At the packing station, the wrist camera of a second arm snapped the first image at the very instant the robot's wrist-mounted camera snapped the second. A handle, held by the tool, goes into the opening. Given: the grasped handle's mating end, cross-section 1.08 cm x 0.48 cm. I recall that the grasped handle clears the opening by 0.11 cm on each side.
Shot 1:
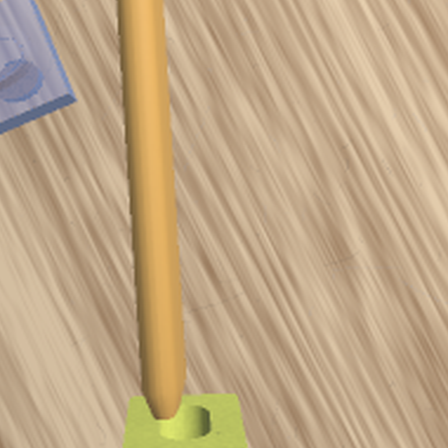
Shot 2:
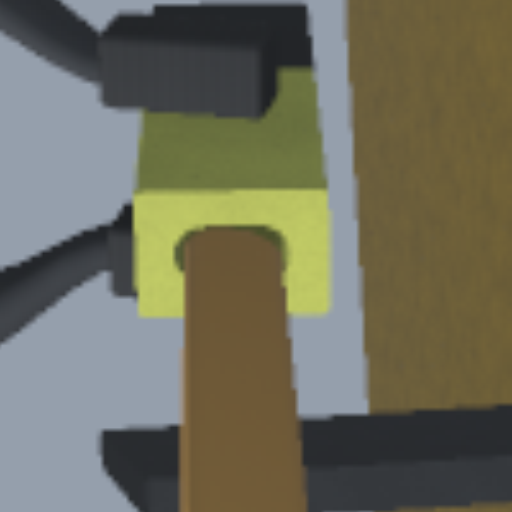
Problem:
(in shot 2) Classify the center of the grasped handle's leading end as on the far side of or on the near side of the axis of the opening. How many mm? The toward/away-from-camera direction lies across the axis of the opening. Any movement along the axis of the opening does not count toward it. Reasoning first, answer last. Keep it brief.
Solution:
Shot 2: leading end at (232, 241), opening at (232, 254)
Shot 1: leading end at (166, 411), opening at (184, 421)
Let g be the gap along the axis, d the offset away from shot 2's camera, and s the offset to the right in shot 2
s ≈ 0.0 mm
In shot 2 it looks -1.5 mm out along the axis: 0.44 g + 0.9 d = -1.5
In shot 1 it looks 1.3 mm out along the axis: 0.94 g - 0.01 d + 0.34 s = 1.3
Solving: g = 1.4 mm, d = -2.3 mm
Answer: near side, 2.3 mm
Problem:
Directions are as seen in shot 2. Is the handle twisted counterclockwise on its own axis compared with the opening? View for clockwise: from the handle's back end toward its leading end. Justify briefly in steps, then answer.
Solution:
Across its leading end, its midline runs from (203, 236) to (261, 245)
Matched to the opening, that would run from (203, 241) to (261, 240)
So it's rolled about 11° clockwise
Answer: no
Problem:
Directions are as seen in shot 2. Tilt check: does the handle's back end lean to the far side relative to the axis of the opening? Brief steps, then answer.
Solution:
Leading end at (232, 241)
50 mm back along its center line: (243, 475)
If it were straight, that would be at (234, 492)
The difference has a component of 16.9 px to the near side
At about 9.86 px/mm, that's 16.9 / 9.86 = 1.7 mm
Its back end leans asin(1.7 / 50) = 2° that way, so its leading end points to the far side
Answer: no
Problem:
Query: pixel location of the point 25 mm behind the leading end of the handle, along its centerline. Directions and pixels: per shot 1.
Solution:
(154, 226)
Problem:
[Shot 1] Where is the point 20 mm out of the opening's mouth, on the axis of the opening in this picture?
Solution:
(180, 273)
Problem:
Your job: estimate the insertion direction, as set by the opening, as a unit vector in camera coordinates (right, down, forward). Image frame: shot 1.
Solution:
[0.03, 1.00, 0.09]
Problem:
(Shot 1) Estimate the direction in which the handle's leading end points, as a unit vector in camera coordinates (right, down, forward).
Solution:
[0.06, 1.00, 0.08]
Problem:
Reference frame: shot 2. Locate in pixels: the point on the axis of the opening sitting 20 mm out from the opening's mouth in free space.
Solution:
(232, 342)
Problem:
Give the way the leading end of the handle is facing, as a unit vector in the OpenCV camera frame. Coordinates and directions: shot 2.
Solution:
[0.02, -0.30, 0.95]
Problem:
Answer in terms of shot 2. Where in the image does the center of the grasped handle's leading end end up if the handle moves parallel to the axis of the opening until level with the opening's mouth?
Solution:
(232, 235)
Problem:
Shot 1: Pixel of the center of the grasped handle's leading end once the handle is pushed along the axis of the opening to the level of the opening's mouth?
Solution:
(166, 421)
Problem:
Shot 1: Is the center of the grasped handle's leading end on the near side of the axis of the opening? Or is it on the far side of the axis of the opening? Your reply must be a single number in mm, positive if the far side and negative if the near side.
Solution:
0.1
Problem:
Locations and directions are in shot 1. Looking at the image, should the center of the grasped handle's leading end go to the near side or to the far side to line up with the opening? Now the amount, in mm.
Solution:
near side, 0.1 mm
